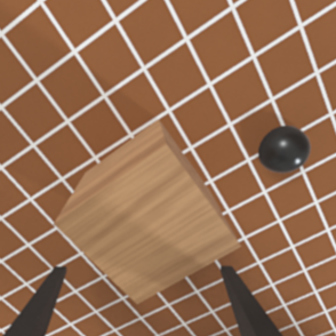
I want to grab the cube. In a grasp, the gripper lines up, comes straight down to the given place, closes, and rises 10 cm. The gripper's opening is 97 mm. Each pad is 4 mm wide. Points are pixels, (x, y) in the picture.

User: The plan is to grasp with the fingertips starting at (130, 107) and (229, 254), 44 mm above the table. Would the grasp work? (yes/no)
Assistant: yes
